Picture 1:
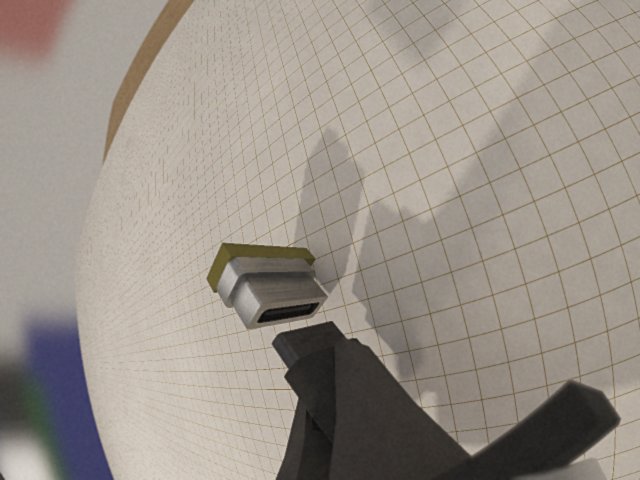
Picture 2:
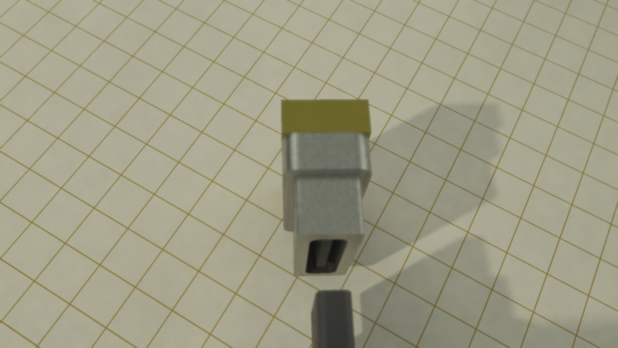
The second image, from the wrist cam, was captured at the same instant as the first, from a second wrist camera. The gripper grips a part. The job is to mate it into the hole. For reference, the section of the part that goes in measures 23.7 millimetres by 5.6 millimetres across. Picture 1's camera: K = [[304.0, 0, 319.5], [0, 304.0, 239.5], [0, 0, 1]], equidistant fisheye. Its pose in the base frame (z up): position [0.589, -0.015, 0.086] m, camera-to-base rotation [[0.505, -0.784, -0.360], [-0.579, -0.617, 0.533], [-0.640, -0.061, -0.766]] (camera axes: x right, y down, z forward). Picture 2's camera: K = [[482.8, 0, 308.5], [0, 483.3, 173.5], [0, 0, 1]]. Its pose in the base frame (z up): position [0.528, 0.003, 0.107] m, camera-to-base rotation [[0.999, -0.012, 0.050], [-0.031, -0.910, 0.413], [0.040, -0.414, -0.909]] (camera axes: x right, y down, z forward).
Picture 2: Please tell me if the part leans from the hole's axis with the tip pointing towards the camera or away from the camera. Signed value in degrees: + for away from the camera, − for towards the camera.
0.0
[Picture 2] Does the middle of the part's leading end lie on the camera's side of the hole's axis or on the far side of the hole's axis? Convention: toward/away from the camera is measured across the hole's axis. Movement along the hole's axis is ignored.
camera's side
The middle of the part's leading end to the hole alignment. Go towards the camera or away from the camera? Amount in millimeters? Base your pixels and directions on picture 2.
0.8 mm away
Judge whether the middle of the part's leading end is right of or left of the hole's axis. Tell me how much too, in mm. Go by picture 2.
0.5 mm right
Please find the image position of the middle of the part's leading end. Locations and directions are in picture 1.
[304, 331]
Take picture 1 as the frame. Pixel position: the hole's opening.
[290, 312]
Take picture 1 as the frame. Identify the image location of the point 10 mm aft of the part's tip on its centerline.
[324, 358]
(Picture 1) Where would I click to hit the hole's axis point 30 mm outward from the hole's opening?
[351, 390]
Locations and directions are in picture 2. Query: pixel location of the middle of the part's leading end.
[328, 302]
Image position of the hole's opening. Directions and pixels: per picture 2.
[324, 258]
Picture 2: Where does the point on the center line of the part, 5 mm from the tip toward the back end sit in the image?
[330, 332]
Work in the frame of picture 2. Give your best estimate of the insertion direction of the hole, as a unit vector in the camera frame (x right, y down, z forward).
[-0.03, -0.91, 0.41]
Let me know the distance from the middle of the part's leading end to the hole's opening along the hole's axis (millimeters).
8.1
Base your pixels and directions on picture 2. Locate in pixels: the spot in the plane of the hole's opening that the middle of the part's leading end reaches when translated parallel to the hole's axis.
[326, 257]
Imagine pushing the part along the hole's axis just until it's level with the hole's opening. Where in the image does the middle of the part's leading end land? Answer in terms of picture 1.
[289, 311]
